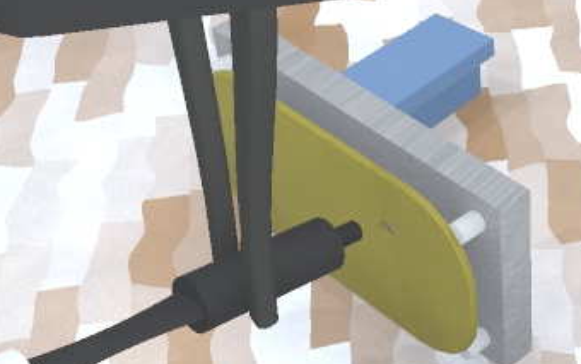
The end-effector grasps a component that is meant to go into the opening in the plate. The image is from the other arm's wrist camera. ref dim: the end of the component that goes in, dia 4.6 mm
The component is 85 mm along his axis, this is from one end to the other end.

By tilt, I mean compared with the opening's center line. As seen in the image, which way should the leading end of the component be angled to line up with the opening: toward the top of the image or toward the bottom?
top
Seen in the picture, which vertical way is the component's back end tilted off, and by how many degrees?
Up, 6°
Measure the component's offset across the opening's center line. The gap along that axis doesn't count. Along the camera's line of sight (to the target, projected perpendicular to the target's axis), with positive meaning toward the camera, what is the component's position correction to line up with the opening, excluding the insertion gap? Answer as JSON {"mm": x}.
{"mm": -2.3}
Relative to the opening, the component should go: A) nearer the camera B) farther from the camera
B
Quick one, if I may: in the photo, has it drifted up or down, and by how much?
Up, 3.5 mm
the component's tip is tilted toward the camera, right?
no
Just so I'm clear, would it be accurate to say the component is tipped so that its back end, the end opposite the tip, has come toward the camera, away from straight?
Yes
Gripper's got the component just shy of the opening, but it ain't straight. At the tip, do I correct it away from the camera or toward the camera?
Toward
